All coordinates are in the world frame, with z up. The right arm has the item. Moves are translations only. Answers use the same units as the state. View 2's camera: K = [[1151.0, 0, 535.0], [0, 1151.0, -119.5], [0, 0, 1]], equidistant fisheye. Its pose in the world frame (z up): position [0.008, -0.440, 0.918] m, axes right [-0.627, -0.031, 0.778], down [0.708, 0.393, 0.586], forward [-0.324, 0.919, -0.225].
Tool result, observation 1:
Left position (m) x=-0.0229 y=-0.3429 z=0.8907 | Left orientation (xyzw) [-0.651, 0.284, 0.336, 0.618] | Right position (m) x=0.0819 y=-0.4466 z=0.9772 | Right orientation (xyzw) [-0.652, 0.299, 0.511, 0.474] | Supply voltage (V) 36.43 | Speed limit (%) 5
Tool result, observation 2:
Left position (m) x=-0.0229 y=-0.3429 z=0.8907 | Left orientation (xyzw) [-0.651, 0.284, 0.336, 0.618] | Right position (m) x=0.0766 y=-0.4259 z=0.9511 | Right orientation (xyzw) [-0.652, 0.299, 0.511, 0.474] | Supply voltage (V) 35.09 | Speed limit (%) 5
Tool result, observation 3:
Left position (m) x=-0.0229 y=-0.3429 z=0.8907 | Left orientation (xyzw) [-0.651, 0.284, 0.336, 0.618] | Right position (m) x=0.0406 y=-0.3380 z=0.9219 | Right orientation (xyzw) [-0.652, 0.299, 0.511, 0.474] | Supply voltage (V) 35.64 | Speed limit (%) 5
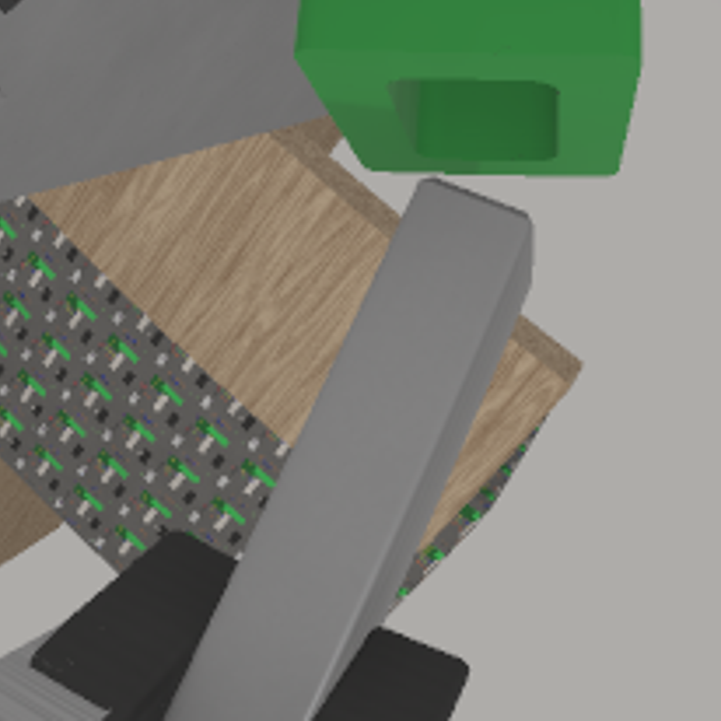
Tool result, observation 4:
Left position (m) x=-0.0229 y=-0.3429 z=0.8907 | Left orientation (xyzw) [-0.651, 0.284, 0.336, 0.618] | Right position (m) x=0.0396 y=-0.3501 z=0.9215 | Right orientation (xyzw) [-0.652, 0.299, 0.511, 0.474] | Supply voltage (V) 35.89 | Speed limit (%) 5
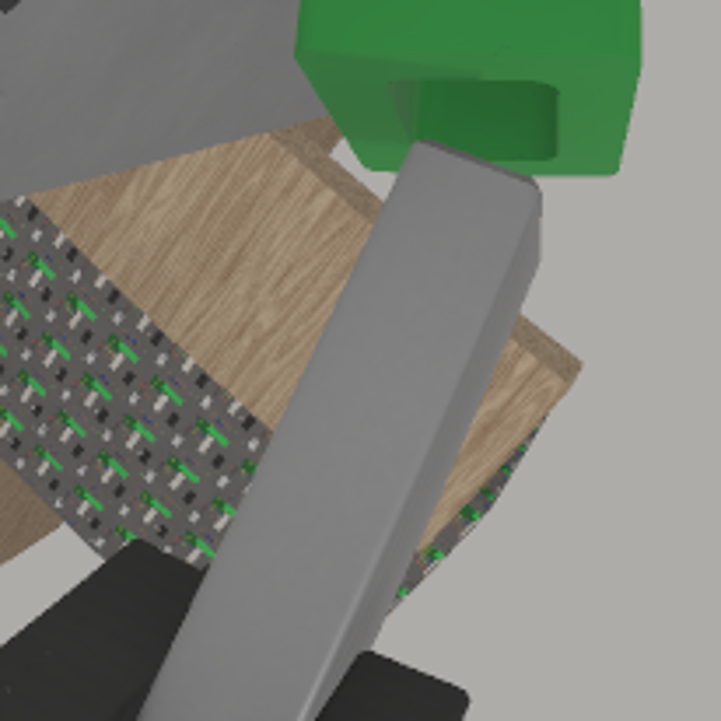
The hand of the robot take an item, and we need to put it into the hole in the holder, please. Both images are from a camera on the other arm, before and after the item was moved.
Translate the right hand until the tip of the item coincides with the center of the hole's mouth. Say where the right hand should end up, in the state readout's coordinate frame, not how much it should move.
x=0.0345 y=-0.3471 z=0.9167

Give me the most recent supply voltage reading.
35.89 V

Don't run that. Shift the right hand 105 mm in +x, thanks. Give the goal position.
x=0.1446 y=-0.3501 z=0.9215
